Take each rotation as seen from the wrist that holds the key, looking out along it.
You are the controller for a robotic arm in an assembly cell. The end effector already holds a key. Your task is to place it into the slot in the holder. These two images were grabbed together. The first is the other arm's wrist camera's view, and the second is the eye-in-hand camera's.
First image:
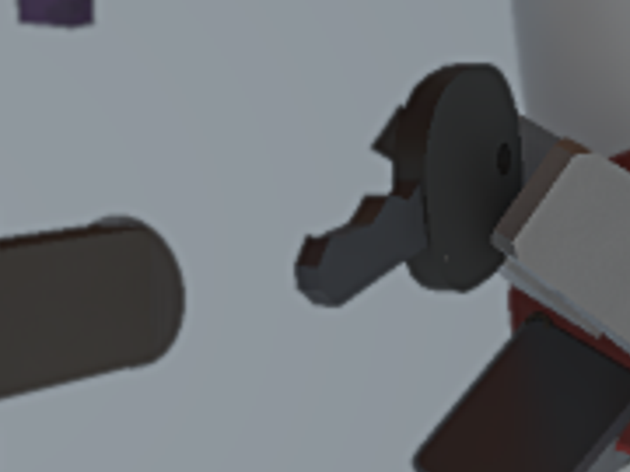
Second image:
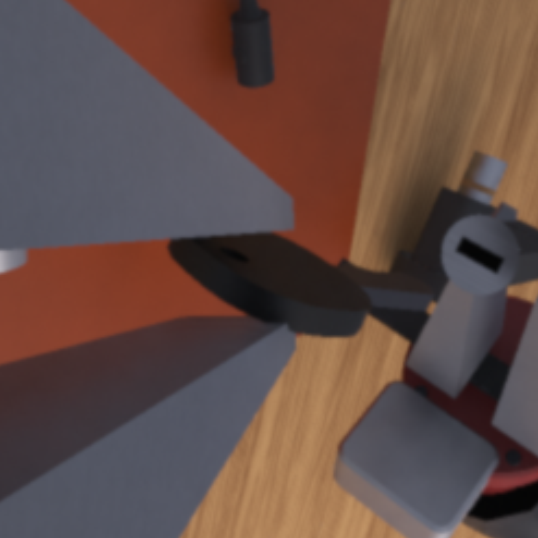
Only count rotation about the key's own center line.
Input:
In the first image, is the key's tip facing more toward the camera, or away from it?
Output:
Toward
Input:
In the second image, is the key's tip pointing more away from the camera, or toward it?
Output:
Away
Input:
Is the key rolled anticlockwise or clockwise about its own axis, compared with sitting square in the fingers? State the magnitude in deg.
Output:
27.4 deg clockwise
